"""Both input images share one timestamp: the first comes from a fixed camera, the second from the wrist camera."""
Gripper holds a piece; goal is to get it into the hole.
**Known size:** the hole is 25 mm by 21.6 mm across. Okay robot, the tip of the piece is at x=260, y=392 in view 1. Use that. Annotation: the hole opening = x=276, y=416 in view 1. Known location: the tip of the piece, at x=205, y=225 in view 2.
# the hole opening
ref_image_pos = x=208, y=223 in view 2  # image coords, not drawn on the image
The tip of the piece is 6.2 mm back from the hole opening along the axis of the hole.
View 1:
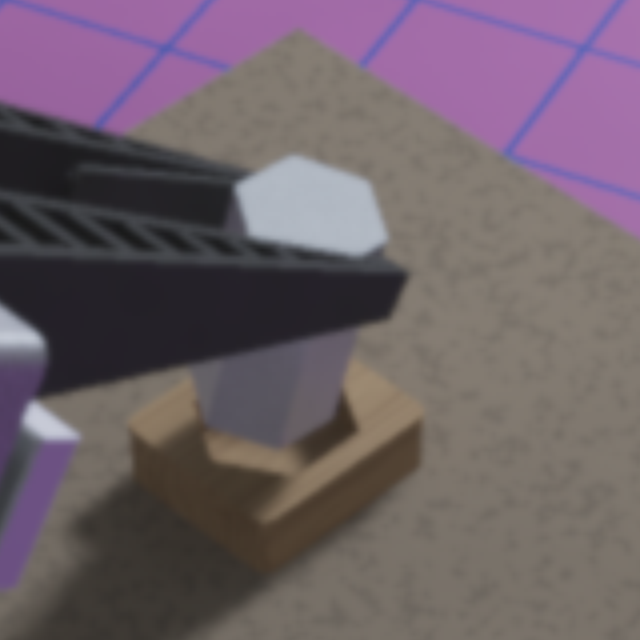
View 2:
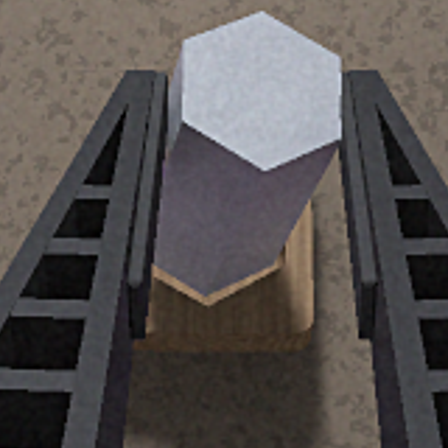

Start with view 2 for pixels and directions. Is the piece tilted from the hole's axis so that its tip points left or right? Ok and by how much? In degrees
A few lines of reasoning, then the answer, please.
Tip at x=205, y=225
30 mm back along its center line: x=251, y=117
If it were straight, that would be at x=197, y=136
The difference has a component of 55.4 px right
At about 8.51 px/mm, that's 55.4 / 8.51 = 6.5 mm
Its upper end leans asin(6.5 / 30) = 13° that way, so its tip points left
Answer: 13° left
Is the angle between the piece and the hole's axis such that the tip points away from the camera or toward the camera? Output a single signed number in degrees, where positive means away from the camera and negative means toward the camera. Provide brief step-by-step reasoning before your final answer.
Tip at x=205, y=225
30 mm back along its center line: x=251, y=117
If it were straight, that would be at x=197, y=136
The difference has a component of 17.5 px away from the camera
At about 7.71 px/mm, that's 17.5 / 7.71 = 2.3 mm
Its upper end leans asin(2.3 / 30) = 4° that way, so its tip points toward the camera
Answer: -4
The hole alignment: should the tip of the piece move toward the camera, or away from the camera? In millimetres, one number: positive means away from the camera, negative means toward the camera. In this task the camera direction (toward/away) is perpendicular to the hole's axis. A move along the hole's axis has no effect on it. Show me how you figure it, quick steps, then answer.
View 2: tip at x=205, y=225, hole at x=208, y=223
View 1: tip at x=260, y=392, hole at x=276, y=416
Let g be the gap along the axis, d the offset away from view 2's camera, and s the offset to the right in view 2
s ≈ -0.5 mm
In view 2 it looks -0.3 mm out along the axis: 0.35 g + 0.94 d = -0.3
In view 1 it looks 3.4 mm out along the axis: 0.72 g + 0.51 d - 0.46 s = 3.4
Solving: g = 6.3 mm, d = -2.7 mm
Answer: 2.7
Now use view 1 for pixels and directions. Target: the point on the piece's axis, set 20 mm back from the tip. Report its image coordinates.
x=287, y=297
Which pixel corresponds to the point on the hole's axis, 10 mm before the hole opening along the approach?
x=274, y=364
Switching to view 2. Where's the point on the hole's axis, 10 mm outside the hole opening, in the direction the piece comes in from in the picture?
x=206, y=197
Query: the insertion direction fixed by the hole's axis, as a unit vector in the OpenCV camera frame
[0.00, 0.56, 0.83]
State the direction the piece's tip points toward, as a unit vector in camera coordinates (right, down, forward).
[-0.21, 0.62, 0.75]
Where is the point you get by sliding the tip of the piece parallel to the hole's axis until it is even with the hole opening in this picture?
x=207, y=240
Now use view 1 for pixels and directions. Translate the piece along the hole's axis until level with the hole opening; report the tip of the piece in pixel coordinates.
x=261, y=424
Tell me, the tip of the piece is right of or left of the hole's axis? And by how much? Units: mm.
2.1 mm left
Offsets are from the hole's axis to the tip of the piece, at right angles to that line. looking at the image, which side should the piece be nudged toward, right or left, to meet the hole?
right
